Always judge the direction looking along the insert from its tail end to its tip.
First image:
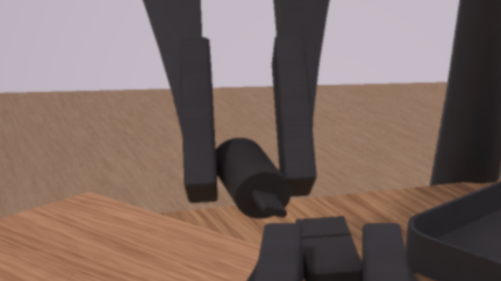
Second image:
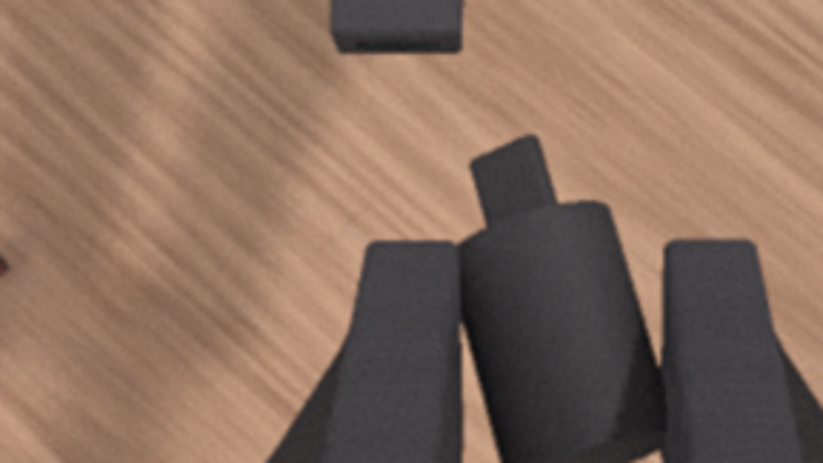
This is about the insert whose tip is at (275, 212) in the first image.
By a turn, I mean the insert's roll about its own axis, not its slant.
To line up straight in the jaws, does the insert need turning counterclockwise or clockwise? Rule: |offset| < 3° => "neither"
clockwise
